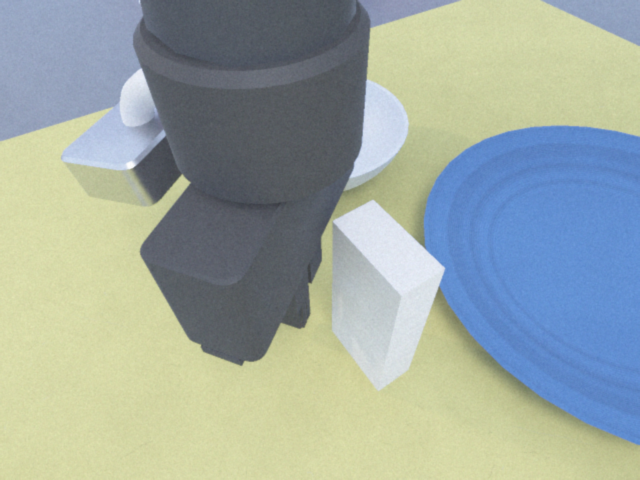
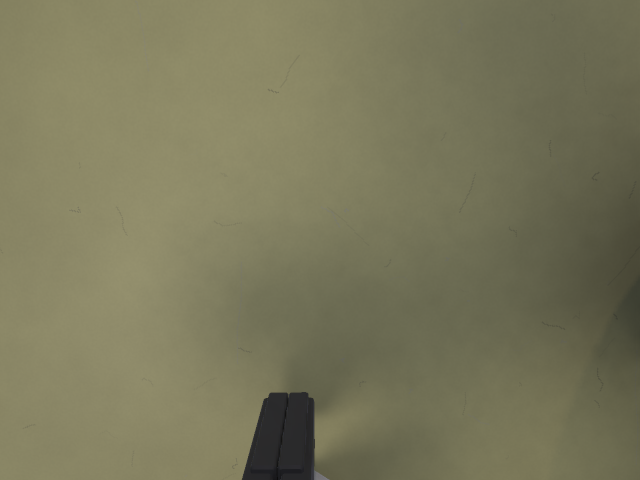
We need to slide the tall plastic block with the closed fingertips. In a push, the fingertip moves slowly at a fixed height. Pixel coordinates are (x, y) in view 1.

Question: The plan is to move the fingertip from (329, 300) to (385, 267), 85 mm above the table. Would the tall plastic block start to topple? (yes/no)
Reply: yes
